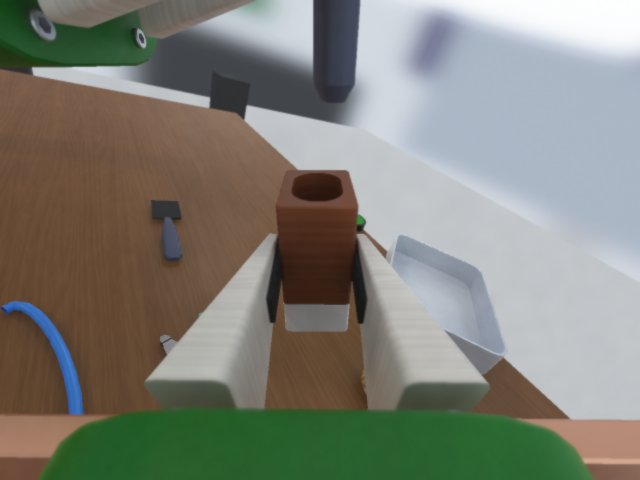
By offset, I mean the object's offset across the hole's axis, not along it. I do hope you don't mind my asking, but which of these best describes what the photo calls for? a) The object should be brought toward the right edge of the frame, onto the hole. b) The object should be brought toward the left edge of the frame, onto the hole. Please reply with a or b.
b
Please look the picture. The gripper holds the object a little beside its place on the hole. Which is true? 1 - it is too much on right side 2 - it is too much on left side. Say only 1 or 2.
1
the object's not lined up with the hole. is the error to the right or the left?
to the right
